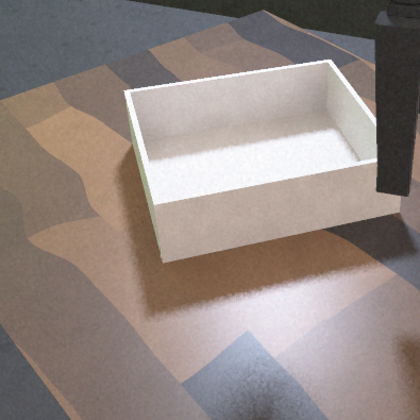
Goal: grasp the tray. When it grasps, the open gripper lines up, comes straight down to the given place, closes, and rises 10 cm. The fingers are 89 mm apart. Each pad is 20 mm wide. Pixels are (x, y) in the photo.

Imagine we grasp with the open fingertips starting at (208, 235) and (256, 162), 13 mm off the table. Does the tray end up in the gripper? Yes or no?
No
